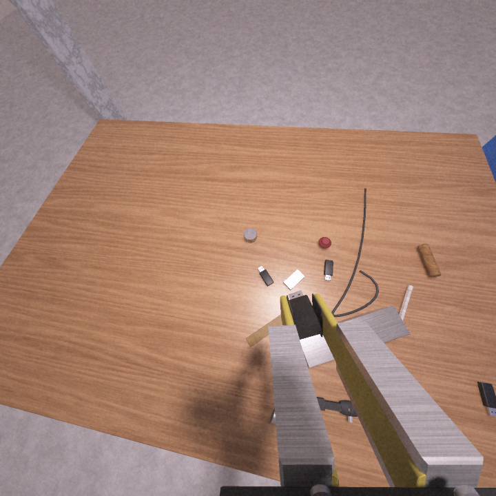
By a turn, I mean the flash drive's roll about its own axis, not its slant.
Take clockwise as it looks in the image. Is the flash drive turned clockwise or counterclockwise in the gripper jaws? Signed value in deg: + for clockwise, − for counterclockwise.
-16.4
